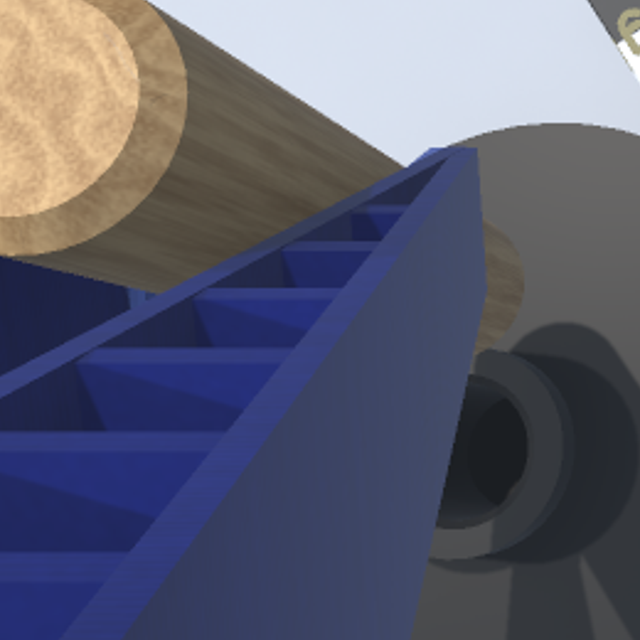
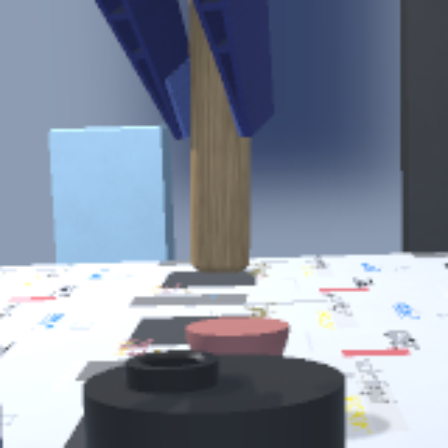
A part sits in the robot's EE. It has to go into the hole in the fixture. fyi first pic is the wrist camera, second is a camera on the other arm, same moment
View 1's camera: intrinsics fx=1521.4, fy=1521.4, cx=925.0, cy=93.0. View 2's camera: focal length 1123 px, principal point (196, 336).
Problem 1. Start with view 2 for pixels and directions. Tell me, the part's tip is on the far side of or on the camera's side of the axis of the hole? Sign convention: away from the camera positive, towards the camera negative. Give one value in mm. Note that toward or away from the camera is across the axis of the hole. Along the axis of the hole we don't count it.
12.8
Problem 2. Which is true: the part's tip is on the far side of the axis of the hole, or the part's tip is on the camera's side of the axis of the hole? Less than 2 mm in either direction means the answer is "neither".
far side
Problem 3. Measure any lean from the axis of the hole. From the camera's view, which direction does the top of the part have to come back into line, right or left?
Left
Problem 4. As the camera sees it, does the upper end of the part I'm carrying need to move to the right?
No
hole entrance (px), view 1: (458, 450)
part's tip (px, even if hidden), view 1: (454, 288)
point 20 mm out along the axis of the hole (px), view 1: (410, 450)
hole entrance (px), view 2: (171, 359)
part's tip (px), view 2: (220, 270)
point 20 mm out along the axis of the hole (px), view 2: (169, 293)
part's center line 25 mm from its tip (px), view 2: (220, 188)
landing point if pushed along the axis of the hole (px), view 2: (223, 349)
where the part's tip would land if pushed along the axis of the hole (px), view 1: (507, 307)
